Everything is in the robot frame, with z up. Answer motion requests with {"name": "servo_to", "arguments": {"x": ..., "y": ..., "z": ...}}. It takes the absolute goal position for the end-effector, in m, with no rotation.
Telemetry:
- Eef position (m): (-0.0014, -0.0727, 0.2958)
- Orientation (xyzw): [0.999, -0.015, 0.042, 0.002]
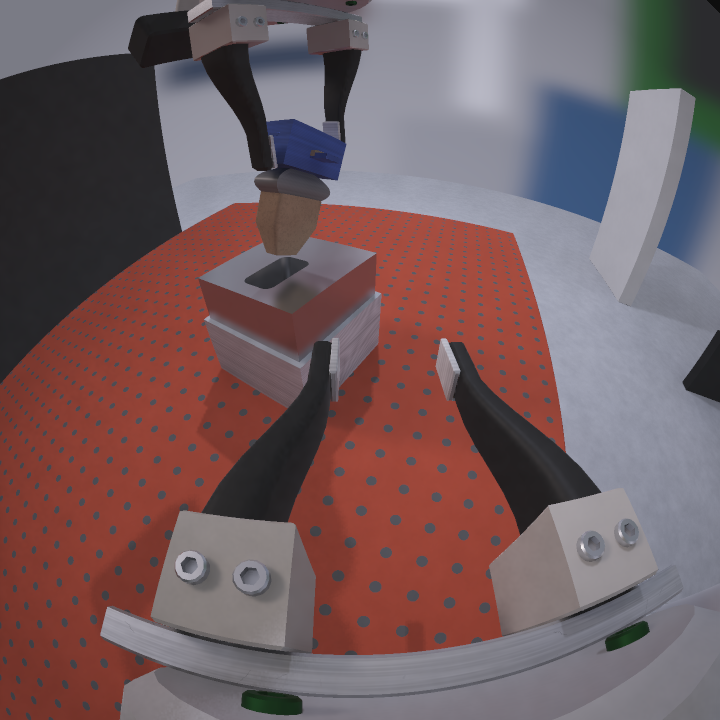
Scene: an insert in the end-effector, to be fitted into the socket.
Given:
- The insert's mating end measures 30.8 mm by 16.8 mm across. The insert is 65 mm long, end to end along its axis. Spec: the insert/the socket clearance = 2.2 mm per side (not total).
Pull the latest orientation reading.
[0.999, -0.015, 0.042, 0.002]

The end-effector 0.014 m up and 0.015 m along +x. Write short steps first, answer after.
Now at (-0.0014, -0.0727, 0.2958)
Move by (0.0150, 0.0000, 0.0140)
x: -0.0014 + 0.0150 = 0.0136
y: -0.0727 + 0.0000 = -0.0727
z: 0.2958 + 0.0140 = 0.3098
Answer: {"name": "servo_to", "arguments": {"x": 0.0136, "y": -0.0727, "z": 0.3098}}
